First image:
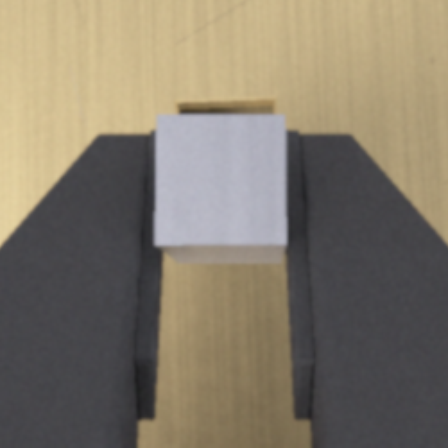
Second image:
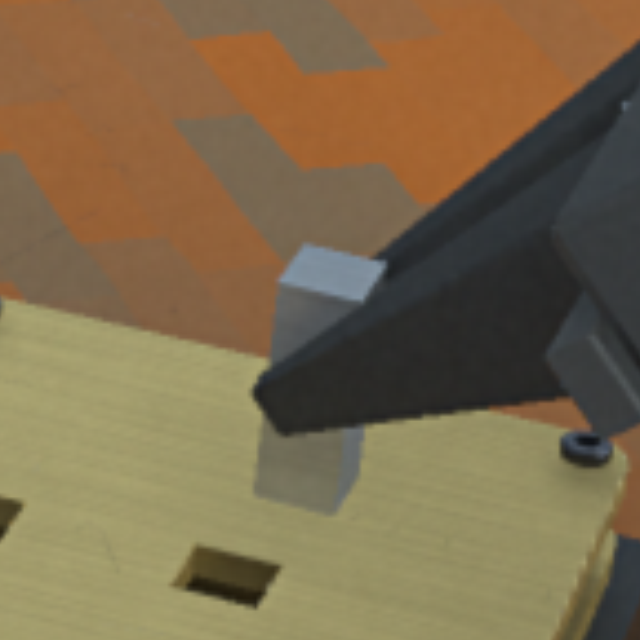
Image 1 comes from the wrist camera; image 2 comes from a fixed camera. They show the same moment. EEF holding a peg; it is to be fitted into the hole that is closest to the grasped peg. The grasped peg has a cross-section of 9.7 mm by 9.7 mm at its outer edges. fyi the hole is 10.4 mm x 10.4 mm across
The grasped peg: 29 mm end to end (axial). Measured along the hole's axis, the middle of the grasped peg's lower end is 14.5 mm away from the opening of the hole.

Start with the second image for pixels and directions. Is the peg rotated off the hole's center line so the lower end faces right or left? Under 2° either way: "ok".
ok
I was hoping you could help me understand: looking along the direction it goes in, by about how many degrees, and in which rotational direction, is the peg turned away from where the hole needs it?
2° clockwise
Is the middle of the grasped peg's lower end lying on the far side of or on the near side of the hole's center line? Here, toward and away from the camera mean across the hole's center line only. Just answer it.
near side
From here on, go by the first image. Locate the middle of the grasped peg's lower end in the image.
(229, 211)
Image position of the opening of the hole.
(227, 148)
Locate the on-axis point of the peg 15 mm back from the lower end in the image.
(225, 196)
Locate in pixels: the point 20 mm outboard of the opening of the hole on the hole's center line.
(226, 120)
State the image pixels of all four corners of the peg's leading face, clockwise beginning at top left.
(179, 161), (280, 160), (281, 263), (178, 263)
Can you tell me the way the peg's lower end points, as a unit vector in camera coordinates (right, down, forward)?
[0.03, 0.22, 0.98]
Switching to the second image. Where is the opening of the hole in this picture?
(226, 574)
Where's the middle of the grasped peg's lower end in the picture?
(305, 486)
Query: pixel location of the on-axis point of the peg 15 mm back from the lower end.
(319, 377)
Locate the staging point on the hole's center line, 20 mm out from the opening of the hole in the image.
(244, 430)
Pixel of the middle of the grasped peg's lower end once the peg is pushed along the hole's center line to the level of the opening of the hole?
(292, 591)
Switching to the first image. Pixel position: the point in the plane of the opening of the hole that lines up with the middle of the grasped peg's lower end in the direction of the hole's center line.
(230, 223)
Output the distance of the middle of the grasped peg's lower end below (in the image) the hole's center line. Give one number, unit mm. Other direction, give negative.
8
